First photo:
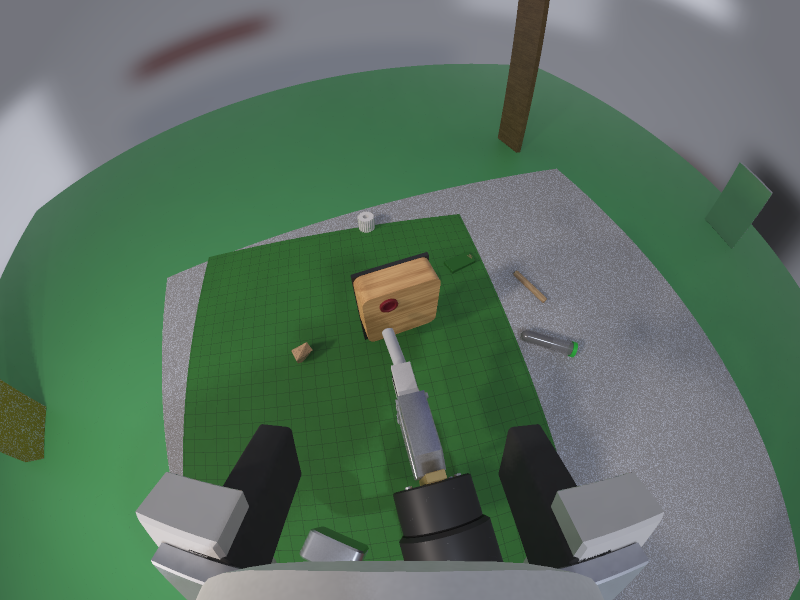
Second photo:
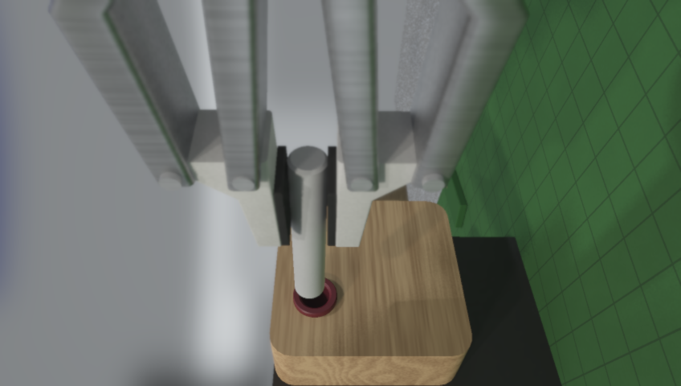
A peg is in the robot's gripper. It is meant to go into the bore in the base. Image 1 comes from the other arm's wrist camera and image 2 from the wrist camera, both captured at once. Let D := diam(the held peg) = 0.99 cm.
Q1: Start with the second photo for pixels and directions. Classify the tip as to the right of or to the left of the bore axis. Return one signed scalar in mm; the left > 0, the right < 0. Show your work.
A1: Tip at x=309, y=286, bore at x=315, y=294
Gap along the axis ≈ 22.3 mm
Pushed straight in, it lands at x=311, y=318
Its miss has a component of 4.9 px to the left
Scale that way ≈ 2.65 px/mm
Offset = 4.9 / 2.65 = 1.8 mm
Answer: +1.8

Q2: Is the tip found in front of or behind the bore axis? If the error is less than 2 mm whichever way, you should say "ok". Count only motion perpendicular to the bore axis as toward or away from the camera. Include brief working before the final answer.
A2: The second photo: tip at x=309, y=286, bore at x=315, y=294
The first photo: tip at x=387, y=330, bore at x=389, y=307
Let g be the gap along the axis, d the offset away from the second photo's camera, and s the offset to the right in the second photo
s ≈ -1.8 mm
In the second photo it looks 2.7 mm out along the axis: 0.51 g + 0.86 d + 0.01 s = 2.7
In the first photo it looks 17.3 mm out along the axis: 0.85 g + 0.07 d + 0.52 s = 17.3
Solving: g = 22.3 mm, d = -10.1 mm
Answer: in front

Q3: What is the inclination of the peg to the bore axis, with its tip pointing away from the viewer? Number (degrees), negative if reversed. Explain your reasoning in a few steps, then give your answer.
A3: If it were straight, the peg would be seen about 31° from end-on
It's seen about 29° from end-on
Its back end leans 31 - 29 = 2° toward the viewer, so its tip points away from the viewer
Answer: +2

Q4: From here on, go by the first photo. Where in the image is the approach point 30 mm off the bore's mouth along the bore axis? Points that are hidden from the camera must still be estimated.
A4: x=402, y=334

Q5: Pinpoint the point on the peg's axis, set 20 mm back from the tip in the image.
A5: x=395, y=351

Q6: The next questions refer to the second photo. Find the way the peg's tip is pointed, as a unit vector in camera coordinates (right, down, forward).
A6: [-0.04, 0.65, 0.76]

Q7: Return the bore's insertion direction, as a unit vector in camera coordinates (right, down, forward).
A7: [-0.02, 0.67, 0.74]

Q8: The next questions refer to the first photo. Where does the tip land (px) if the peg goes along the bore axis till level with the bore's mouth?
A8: x=378, y=309

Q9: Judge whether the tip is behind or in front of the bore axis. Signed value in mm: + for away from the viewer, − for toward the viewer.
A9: -2.9

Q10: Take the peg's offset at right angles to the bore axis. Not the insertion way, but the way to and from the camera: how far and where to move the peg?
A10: 2.9 mm farther from the camera
